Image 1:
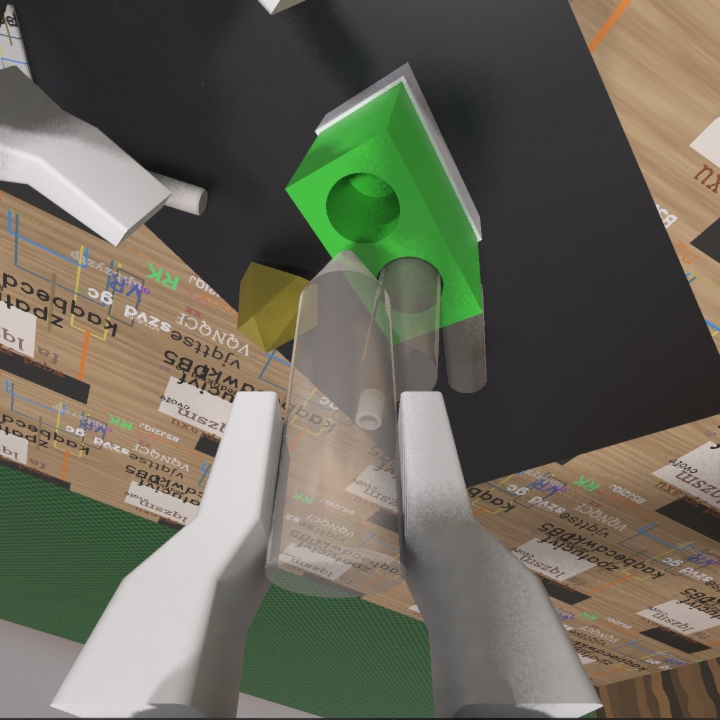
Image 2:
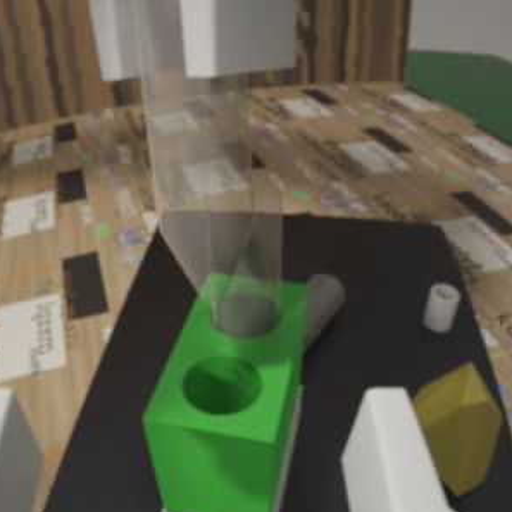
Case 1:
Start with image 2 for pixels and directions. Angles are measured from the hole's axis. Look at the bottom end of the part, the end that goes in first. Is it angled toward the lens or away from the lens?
toward
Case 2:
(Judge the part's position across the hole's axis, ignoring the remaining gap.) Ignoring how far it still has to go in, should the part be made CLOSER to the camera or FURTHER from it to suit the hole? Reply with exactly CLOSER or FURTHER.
FURTHER
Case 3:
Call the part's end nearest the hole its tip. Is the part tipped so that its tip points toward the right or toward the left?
Its tip points toward the right.
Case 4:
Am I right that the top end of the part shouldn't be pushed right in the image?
No
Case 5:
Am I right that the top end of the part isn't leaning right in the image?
Yes
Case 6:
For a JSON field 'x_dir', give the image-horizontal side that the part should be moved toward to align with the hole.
right
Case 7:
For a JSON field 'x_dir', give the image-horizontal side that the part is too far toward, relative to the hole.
left
